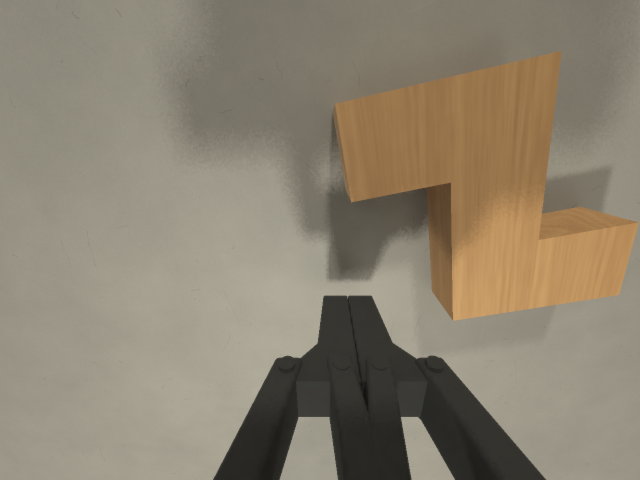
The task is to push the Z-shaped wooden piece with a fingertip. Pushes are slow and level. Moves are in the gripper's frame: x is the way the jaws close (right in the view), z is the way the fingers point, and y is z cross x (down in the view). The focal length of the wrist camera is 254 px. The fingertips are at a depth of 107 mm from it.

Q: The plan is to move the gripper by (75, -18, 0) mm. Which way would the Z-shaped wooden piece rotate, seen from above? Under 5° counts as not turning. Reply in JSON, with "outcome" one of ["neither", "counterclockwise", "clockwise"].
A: {"outcome": "counterclockwise"}
